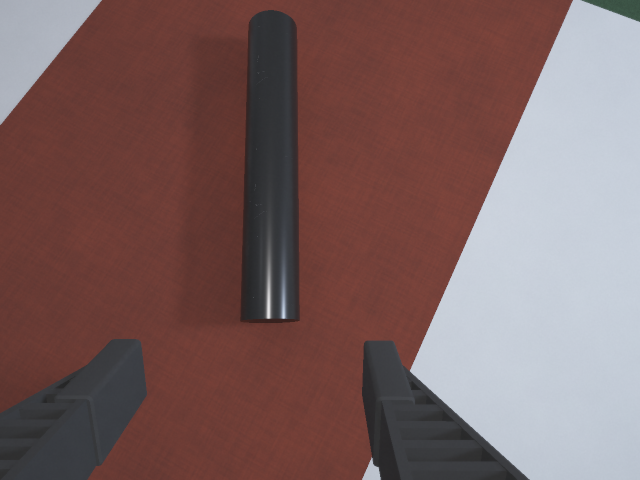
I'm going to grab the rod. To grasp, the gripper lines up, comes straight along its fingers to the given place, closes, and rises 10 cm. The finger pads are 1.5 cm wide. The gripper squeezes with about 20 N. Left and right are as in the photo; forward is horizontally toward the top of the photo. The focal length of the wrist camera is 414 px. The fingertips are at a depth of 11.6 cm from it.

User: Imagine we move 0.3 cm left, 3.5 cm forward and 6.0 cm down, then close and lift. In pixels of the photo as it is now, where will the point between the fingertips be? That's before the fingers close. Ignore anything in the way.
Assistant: (270, 279)

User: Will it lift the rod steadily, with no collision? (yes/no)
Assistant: yes
